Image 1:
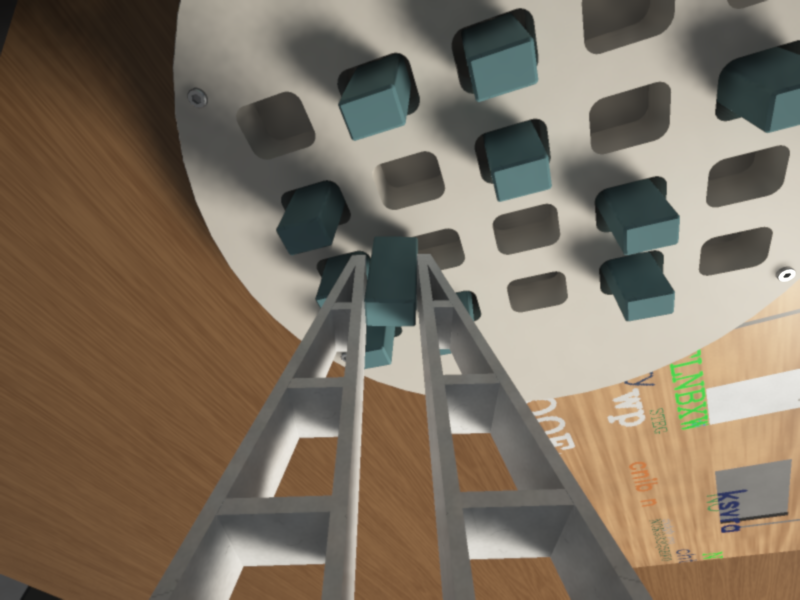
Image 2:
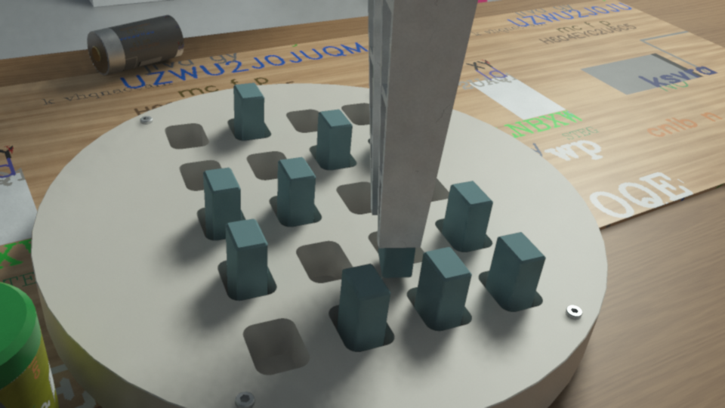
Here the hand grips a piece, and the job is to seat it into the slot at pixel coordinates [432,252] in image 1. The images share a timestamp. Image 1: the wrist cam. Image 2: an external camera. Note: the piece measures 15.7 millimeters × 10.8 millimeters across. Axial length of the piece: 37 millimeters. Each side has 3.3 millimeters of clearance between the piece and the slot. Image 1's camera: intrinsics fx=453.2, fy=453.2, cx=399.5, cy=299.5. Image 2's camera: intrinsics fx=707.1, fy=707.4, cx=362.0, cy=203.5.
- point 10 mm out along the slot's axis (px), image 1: (432, 268)
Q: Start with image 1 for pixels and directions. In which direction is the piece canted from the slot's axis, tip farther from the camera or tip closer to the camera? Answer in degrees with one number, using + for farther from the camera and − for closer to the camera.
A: +1.1
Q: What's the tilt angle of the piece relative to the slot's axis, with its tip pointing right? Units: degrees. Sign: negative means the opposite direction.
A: -1.0
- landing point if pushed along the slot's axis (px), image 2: (393, 269)
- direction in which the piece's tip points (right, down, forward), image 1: [0.04, -0.63, 0.78]
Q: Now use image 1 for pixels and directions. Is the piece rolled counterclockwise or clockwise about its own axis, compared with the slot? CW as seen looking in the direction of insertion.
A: clockwise
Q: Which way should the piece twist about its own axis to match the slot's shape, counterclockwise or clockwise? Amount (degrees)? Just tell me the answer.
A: 17.9° counterclockwise
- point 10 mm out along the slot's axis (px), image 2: (399, 225)
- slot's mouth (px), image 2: (396, 246)
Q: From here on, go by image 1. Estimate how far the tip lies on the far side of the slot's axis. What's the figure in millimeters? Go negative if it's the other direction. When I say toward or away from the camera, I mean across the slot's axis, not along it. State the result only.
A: -2.4
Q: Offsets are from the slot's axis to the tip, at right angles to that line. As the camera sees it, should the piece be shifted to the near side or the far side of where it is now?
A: the far side
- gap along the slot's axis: 2.1 mm
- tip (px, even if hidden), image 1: (395, 248)
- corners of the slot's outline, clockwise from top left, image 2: (364, 233), (404, 225), (430, 260), (388, 269)
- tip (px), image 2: (394, 265)
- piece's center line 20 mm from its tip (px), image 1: (393, 280)
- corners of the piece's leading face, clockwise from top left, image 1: (376, 237), (415, 237), (414, 259), (377, 258)
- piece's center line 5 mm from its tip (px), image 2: (395, 254)
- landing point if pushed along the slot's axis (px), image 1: (396, 245)
